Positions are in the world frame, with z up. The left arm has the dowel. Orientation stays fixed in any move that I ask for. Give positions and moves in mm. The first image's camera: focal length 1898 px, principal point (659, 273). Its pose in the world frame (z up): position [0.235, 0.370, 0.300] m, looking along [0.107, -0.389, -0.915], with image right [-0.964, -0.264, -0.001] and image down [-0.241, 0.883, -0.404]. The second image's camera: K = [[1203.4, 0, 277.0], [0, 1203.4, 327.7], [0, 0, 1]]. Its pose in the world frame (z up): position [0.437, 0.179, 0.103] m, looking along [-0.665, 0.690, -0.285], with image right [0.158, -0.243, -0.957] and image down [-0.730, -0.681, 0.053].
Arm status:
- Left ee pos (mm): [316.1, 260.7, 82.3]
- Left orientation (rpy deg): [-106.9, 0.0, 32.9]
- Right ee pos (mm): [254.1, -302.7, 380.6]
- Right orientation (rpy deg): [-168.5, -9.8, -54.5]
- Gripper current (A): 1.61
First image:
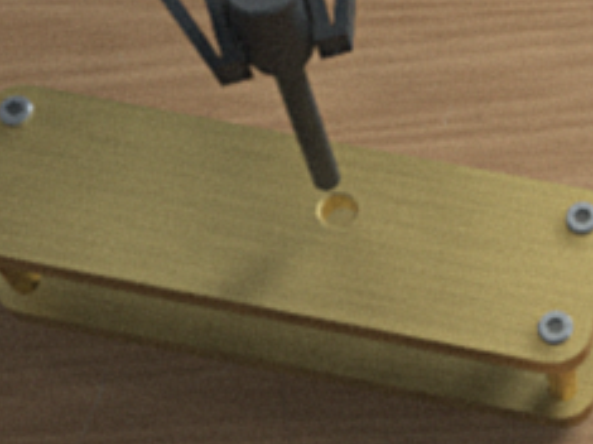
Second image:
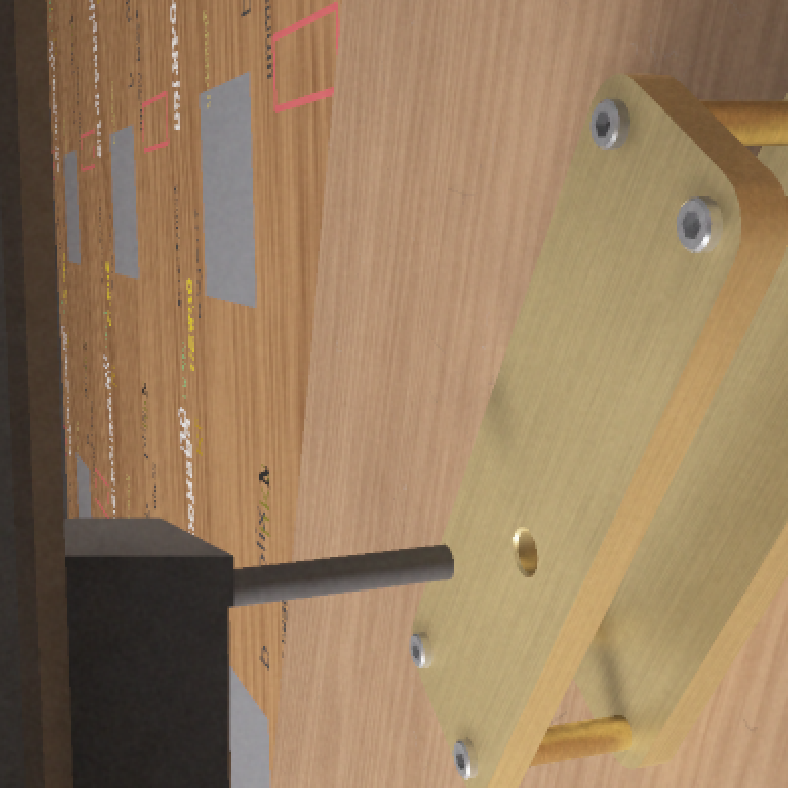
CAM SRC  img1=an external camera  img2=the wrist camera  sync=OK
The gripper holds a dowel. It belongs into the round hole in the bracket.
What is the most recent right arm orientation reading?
[-168.5, -9.8, -54.5]
